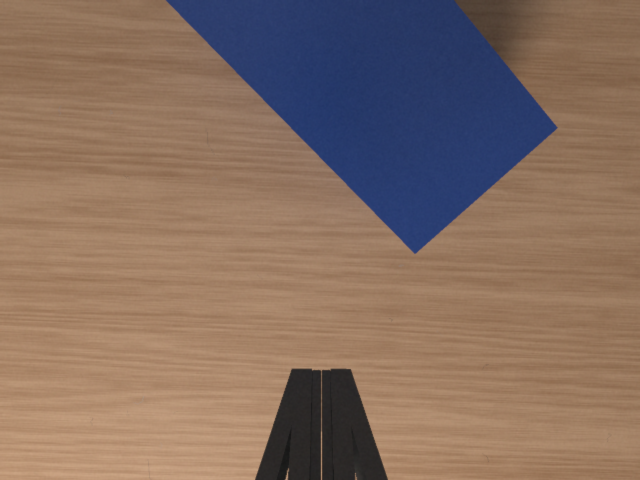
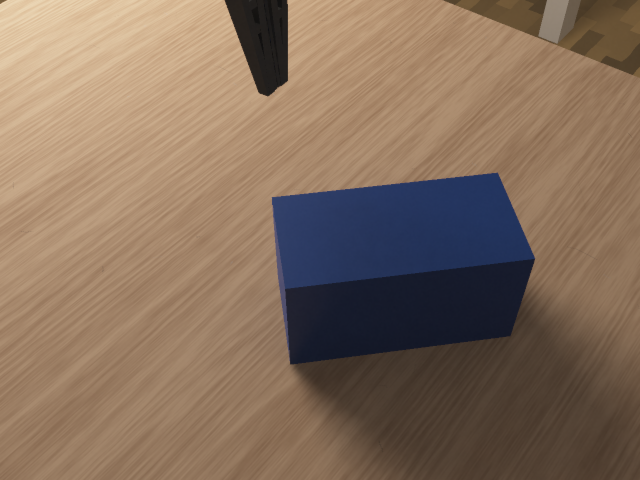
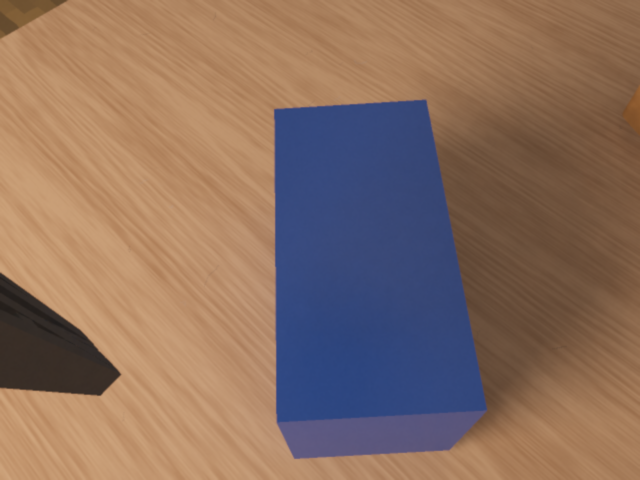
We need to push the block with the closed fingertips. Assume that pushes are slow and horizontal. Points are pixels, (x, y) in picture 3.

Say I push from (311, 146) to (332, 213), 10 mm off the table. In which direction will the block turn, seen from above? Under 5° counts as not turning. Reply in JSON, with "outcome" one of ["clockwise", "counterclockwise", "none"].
{"outcome": "none"}
